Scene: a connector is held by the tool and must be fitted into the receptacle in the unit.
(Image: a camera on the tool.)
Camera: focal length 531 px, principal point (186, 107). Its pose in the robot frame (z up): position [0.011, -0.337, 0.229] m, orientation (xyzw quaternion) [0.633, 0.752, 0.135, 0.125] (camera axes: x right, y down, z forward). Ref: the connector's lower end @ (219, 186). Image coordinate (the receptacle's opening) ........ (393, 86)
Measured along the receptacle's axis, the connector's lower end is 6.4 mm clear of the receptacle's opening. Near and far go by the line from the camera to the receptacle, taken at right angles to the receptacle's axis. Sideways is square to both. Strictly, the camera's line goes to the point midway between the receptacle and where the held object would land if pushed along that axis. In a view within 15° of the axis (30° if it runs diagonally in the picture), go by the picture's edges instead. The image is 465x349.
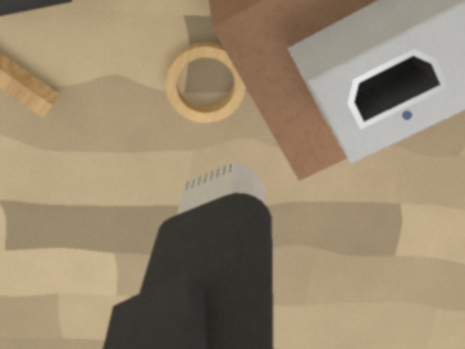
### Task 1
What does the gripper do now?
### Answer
Tilt the connector's rear end 7.7° to the right, pivoting on its tip. Move the connector 40.2 mm to the right and 2.0 mm nearer to the camera. Then push it straight in.

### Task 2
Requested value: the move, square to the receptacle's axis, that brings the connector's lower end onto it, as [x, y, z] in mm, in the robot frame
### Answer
[-25.4, 31.2, 0.0]

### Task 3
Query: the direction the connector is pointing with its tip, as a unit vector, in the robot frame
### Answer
[-0.08, 0.11, -0.99]

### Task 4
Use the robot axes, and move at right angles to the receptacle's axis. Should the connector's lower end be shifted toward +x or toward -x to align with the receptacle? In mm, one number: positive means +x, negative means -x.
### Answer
-25.4
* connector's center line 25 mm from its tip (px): (207, 270)
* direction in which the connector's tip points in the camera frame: [0.14, -0.41, 0.90]
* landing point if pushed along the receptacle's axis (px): (218, 172)
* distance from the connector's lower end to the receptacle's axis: 40.3 mm
